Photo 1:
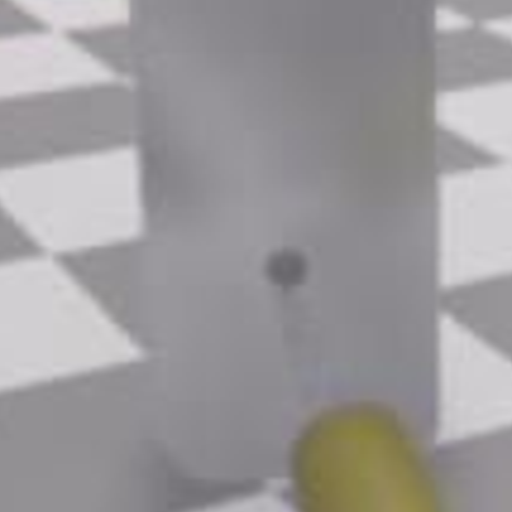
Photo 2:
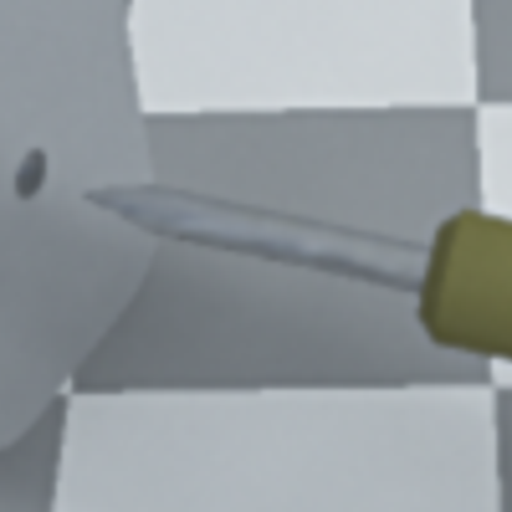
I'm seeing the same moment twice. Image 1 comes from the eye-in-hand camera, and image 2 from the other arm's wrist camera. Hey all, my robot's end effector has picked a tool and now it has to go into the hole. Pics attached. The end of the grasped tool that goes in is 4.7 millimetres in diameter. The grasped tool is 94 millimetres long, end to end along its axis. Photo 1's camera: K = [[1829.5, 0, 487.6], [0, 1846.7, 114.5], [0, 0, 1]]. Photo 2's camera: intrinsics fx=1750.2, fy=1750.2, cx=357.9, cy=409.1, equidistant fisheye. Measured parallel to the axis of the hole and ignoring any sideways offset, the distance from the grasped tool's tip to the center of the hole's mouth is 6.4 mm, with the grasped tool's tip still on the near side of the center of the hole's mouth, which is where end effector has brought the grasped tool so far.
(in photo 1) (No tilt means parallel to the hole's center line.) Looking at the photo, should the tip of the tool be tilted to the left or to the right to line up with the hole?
To the right.
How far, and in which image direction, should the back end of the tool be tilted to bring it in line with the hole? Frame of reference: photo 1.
14° to the left
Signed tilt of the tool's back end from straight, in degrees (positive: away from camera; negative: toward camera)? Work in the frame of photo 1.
+4°
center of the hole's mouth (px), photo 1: [286, 269]
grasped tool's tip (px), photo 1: [283, 289]
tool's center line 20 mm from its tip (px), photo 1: [317, 374]
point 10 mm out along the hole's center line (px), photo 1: [282, 301]
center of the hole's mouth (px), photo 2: [31, 174]
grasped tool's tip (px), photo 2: [84, 193]
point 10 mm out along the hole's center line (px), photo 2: [114, 203]
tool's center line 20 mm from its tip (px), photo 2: [281, 237]
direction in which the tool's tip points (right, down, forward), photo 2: [-0.97, -0.23, 0.10]
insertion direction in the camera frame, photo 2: [-0.88, -0.34, 0.32]
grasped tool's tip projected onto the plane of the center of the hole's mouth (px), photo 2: [31, 174]
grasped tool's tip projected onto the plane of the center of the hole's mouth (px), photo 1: [286, 269]
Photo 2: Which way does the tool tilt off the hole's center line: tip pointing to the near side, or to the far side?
near side
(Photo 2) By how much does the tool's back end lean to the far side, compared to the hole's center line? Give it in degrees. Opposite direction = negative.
13
